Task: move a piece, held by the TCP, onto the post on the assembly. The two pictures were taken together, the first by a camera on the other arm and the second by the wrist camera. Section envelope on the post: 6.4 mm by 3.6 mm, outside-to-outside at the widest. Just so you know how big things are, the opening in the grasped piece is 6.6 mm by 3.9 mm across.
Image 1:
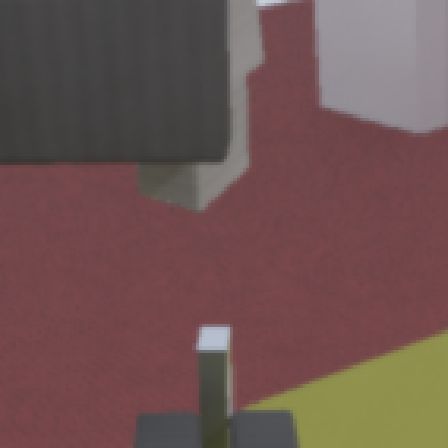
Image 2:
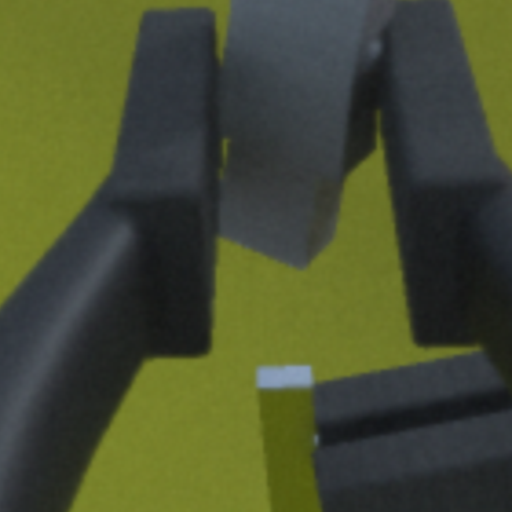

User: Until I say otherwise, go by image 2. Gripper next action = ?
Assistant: Swing the piece's back end 13° to the left, pivoting on its leading end. Roll it 28° anticlockwise, as seen from its back end. Move the piece 0.5 mm to the left and 1.6 mm further from the camera. Then push it straight on.

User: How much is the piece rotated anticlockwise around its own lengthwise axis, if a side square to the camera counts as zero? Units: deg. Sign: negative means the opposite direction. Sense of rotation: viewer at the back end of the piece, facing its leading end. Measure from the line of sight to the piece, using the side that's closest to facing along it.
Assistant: -22

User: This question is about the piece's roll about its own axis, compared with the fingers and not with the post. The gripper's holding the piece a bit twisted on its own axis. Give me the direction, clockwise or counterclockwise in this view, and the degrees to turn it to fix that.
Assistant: Counterclockwise, 28°
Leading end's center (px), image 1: (194, 181)
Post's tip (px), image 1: (213, 338)
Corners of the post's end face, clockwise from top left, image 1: (201, 327), (230, 327), (226, 349), (196, 349)
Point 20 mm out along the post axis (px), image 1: (208, 181)
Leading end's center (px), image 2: (274, 237)
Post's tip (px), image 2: (284, 376)
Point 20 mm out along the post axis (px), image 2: (269, 231)
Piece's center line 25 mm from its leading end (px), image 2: (307, 34)
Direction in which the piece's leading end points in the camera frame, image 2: [-0.14, 0.93, 0.35]
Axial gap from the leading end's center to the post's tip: 20.2 mm
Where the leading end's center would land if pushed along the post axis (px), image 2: (289, 384)
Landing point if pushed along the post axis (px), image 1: (200, 340)

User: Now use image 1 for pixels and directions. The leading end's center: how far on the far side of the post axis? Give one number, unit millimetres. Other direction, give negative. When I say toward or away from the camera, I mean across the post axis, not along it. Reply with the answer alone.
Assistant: -0.4
